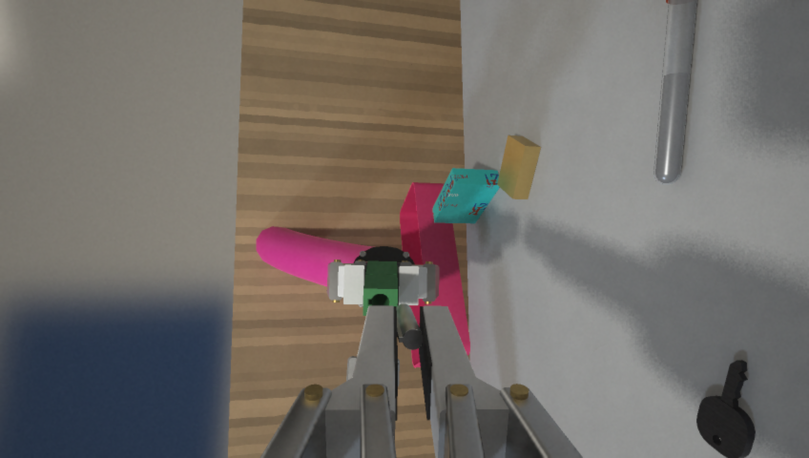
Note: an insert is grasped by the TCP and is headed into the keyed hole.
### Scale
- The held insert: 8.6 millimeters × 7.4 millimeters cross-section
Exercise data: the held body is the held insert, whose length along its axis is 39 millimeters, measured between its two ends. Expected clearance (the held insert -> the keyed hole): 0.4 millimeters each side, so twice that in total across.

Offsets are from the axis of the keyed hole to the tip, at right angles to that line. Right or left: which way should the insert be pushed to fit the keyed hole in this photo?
It should be pushed to the left.
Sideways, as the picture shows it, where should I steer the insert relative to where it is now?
Further left
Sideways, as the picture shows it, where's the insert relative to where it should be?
Too far right
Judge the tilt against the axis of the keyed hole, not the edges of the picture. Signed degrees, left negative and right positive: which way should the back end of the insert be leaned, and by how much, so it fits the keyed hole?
-3°
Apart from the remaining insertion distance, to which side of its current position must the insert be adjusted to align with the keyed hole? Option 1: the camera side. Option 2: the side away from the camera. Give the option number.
1
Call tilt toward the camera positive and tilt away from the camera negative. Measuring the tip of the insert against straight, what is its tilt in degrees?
-11°
